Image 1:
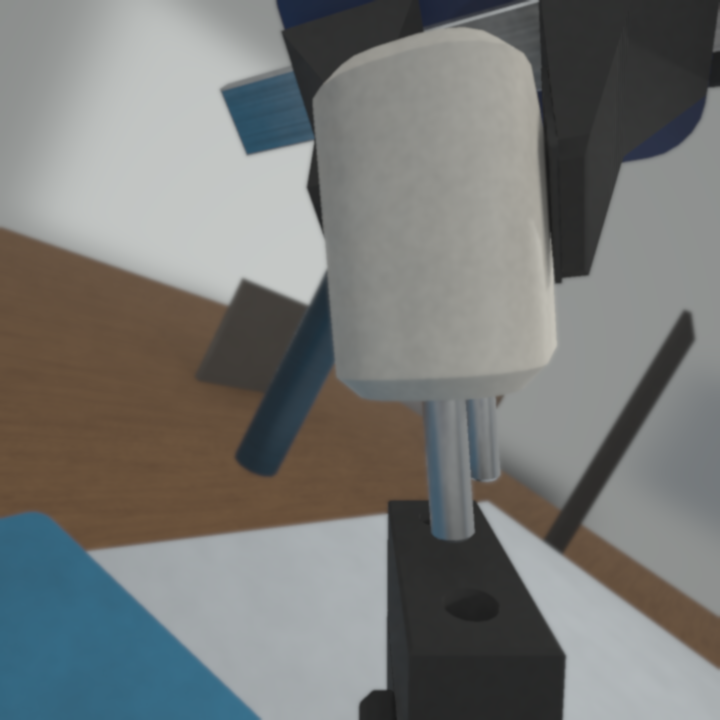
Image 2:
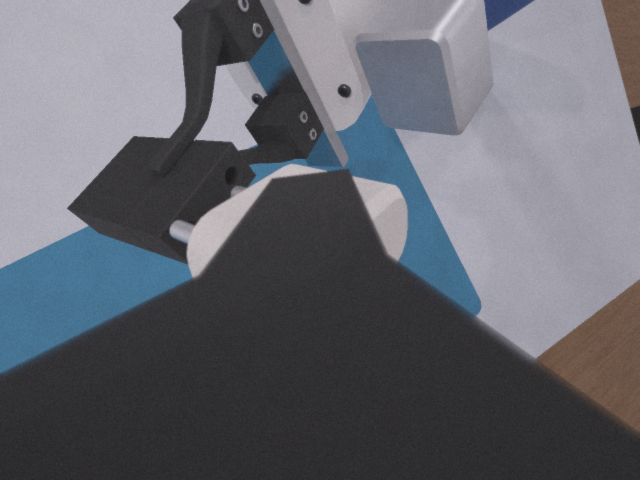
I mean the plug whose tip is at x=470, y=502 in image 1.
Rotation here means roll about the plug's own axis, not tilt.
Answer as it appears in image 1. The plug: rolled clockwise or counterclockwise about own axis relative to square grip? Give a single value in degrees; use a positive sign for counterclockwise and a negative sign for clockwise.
-3
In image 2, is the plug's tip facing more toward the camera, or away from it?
away
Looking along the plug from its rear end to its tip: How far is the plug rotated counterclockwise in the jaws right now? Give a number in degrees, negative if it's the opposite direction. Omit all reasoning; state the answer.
-3
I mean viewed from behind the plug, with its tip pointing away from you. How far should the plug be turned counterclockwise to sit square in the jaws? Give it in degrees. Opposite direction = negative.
3
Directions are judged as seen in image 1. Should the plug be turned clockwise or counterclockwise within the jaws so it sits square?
counterclockwise
